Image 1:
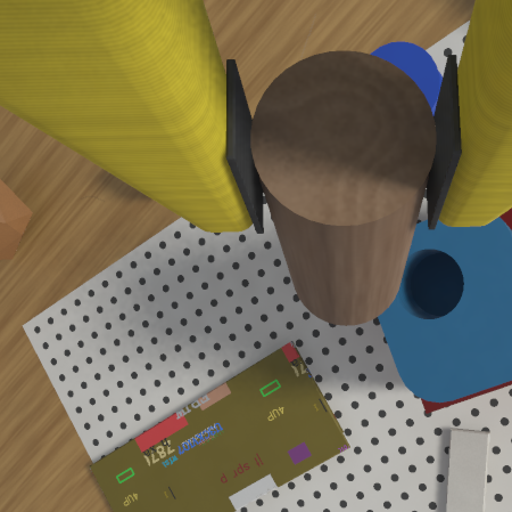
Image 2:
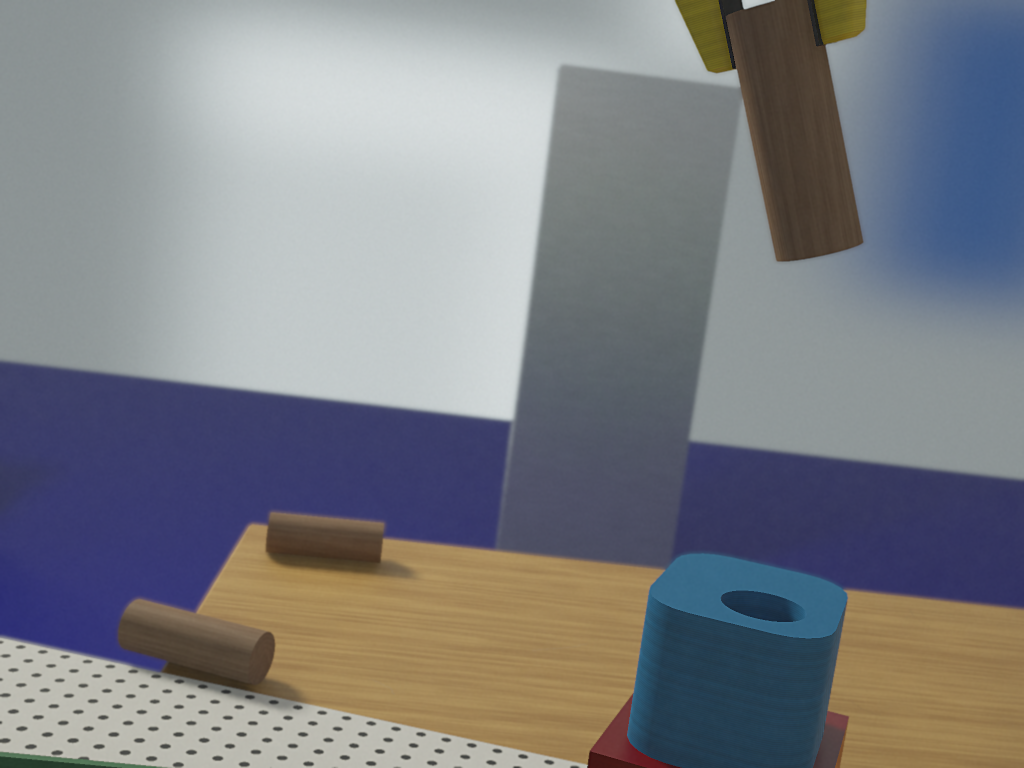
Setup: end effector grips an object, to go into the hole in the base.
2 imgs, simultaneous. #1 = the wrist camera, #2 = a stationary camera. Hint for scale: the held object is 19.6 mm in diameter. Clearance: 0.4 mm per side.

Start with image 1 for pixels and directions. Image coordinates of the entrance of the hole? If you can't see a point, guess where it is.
(428, 284)

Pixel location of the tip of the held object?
(347, 271)

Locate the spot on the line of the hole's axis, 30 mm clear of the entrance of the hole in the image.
(408, 283)

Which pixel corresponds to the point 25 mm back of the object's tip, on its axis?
(345, 227)

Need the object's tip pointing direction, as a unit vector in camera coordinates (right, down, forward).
[-0.01, 0.16, 0.99]

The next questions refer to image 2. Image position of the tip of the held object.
(819, 251)

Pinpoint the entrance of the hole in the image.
(763, 605)

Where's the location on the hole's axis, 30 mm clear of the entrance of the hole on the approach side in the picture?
(783, 484)

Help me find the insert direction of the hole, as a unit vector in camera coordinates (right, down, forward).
[-0.12, 0.98, 0.17]

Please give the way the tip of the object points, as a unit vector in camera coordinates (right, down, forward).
[0.24, 0.96, 0.17]

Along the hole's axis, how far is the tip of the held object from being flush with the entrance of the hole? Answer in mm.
85 mm

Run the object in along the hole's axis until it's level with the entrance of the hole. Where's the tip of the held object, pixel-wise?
(759, 607)

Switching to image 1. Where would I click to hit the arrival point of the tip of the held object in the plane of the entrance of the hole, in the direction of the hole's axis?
(428, 277)

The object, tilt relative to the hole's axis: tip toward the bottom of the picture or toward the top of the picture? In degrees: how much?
14° down

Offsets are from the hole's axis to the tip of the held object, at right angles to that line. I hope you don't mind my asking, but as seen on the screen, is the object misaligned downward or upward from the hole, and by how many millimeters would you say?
Upward, 2 mm

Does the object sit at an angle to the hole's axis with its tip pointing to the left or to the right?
Left

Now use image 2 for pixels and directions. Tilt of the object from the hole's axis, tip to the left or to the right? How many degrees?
20° right

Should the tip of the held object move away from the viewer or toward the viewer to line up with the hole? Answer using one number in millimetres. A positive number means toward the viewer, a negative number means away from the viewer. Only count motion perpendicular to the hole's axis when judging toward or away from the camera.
-2

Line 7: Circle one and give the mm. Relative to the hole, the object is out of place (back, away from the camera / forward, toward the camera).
Forward, toward the camera, 2 mm
